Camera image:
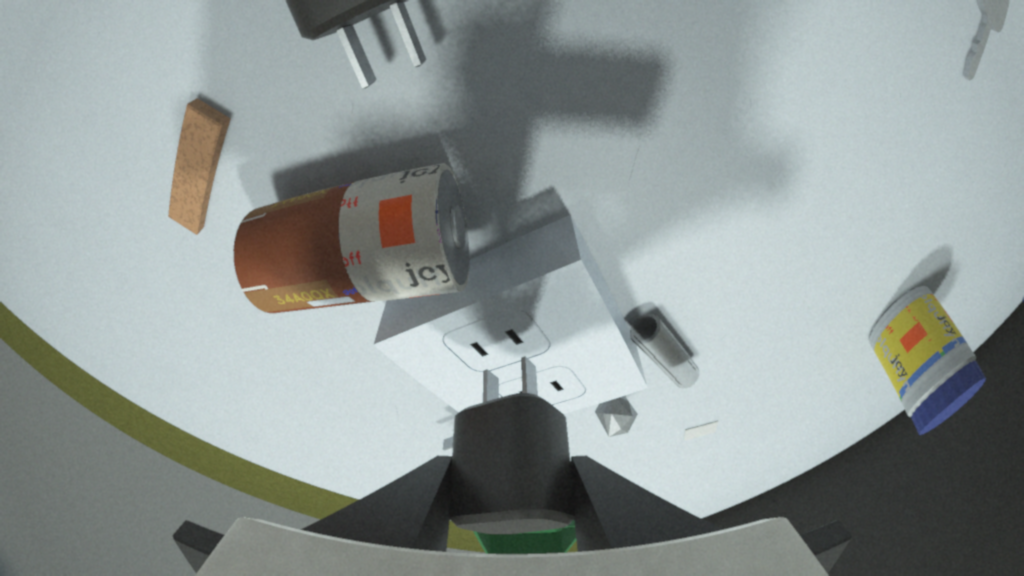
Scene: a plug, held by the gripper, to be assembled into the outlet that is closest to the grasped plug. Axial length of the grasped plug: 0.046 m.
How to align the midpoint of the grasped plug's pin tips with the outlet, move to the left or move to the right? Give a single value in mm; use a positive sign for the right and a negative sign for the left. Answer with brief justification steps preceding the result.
Tip at (509, 367), outlet at (496, 343)
Gap along the axis ≈ 10.6 mm
Pushed straight in, it lands at (509, 339)
Its miss has a component of 12.8 px to the right
Scale that way ≈ 3.21 px/mm
Offset = 12.8 / 3.21 = 4.0 mm
So: -4.0
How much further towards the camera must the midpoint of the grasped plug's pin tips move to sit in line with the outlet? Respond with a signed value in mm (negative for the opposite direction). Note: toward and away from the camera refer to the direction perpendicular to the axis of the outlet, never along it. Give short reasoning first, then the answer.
Tip at (509, 367), outlet at (496, 343)
Gap along the axis ≈ 10.6 mm
Pushed straight in, it lands at (509, 339)
Its miss has a component of 4.4 px nearer to the camera
Scale that way ≈ 2.02 px/mm
Offset = 4.4 / 2.02 = 2.2 mm
So: -2.2
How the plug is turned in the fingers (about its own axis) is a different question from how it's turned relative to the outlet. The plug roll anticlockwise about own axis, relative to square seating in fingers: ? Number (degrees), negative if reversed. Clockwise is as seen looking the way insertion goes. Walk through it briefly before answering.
Across its tip, its midline runs from (489, 374) to (530, 360)
Square in the fingers, that would run from (485, 367) to (533, 366)
So it's rolled about 31° anticlockwise
So: +31
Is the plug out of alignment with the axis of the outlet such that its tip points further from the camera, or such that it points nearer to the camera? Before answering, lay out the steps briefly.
If it were straight, the plug would be seen about 55° from end-on
It's seen about 58° from end-on
Its back end leans 58 - 55 = 3° further from the camera, so its tip points nearer to the camera
So: nearer
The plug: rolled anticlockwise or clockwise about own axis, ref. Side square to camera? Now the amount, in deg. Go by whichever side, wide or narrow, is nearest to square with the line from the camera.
31° anticlockwise
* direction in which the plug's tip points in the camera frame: [-0.02, -0.73, 0.69]
